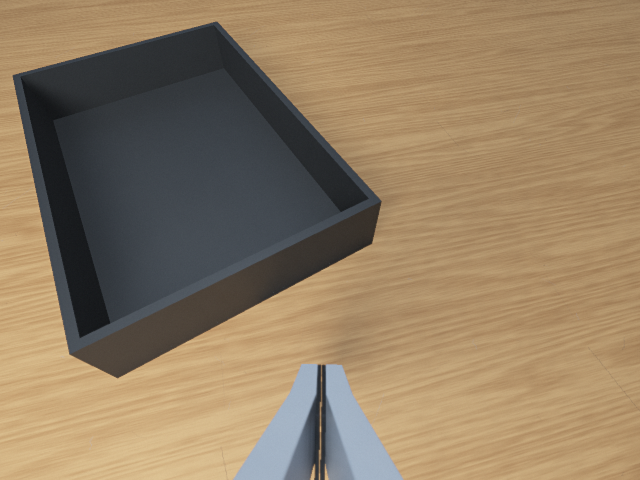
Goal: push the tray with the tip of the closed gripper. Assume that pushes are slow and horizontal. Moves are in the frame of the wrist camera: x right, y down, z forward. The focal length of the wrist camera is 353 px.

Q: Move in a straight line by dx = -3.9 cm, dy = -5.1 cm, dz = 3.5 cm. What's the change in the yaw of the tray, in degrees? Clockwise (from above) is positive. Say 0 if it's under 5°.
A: 0
